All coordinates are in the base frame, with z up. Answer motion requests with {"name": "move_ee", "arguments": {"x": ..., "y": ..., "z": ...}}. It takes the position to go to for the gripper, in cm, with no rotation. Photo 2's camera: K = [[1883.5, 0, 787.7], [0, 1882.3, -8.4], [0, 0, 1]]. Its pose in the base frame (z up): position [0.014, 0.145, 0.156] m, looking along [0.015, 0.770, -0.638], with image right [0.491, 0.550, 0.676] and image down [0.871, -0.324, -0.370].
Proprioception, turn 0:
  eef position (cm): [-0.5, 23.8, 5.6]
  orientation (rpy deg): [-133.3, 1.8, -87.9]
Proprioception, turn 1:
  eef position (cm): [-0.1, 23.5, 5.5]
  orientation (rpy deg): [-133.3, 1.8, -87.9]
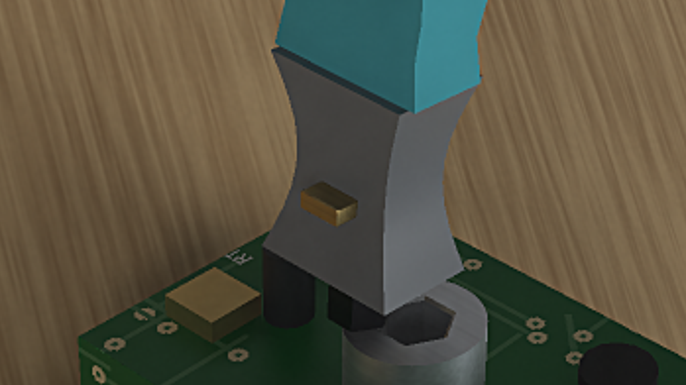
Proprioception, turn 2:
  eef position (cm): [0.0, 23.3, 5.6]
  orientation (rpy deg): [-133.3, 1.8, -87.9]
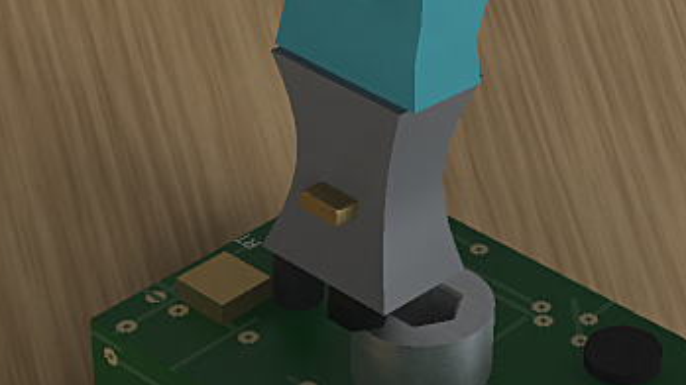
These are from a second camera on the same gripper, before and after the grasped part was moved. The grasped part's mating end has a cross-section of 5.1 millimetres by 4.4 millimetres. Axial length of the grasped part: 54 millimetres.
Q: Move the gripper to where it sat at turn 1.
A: {"name": "move_ee", "arguments": {"x": -0.1, "y": 23.5, "z": 5.5}}
